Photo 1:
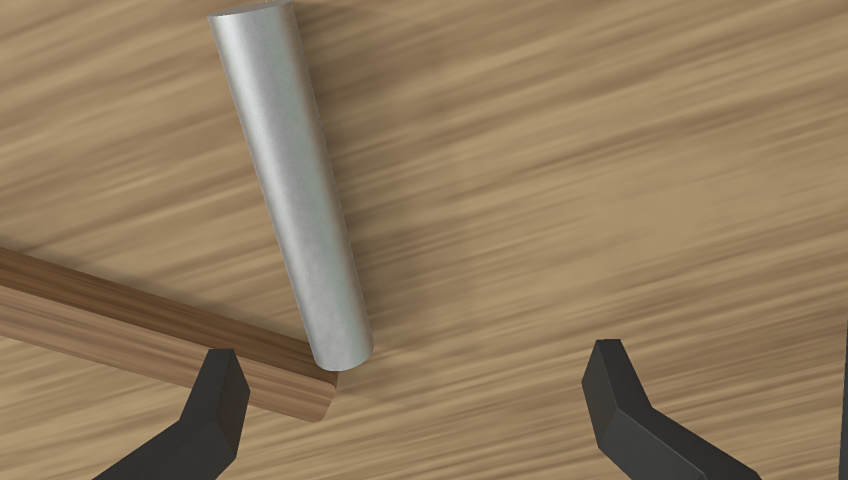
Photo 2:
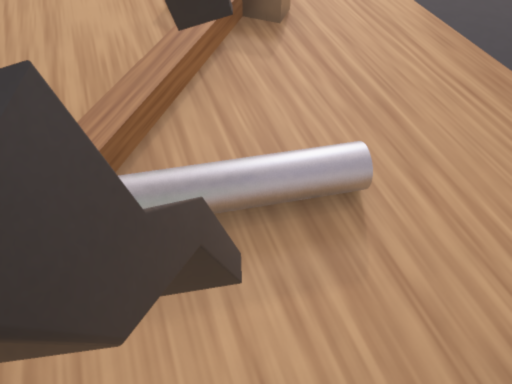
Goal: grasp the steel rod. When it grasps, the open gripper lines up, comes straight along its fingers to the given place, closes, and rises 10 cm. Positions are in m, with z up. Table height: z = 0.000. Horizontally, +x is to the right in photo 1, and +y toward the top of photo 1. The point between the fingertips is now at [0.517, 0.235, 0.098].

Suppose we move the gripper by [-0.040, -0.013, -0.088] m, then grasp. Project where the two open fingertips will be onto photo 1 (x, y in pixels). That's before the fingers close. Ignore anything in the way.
[201, 244] and [420, 239]

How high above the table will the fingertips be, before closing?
0.009 m

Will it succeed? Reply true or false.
true

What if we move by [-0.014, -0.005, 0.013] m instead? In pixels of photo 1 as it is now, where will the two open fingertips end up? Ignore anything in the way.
[172, 426] and [542, 416]

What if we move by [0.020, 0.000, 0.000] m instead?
[321, 369] and [665, 360]

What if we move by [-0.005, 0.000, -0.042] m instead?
[259, 279] and [534, 273]

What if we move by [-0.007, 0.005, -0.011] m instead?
[221, 328] and [552, 320]

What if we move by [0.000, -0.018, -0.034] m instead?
[278, 340] and [550, 333]

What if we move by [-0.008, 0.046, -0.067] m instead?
[246, 111] and [523, 106]

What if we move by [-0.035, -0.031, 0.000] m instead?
[133, 459] and [448, 450]

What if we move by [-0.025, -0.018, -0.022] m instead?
[187, 368] and [478, 361]
